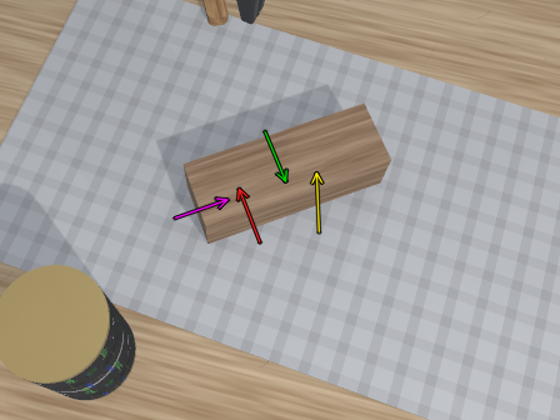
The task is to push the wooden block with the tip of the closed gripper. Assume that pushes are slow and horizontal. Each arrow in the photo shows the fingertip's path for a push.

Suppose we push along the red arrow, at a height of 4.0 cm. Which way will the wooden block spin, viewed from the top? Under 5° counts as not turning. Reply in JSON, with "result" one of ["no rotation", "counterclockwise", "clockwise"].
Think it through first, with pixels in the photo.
The push goes from (260, 242) to (239, 189).
In the photo, it goes mostly up.
The center of mass is at (285, 173). Projected to the push's height, it's at (287, 166).
The push's line passes left of the center of mass.
Pushing up, left of the center of mass, turns it clockwise.
Answer: {"result": "clockwise"}
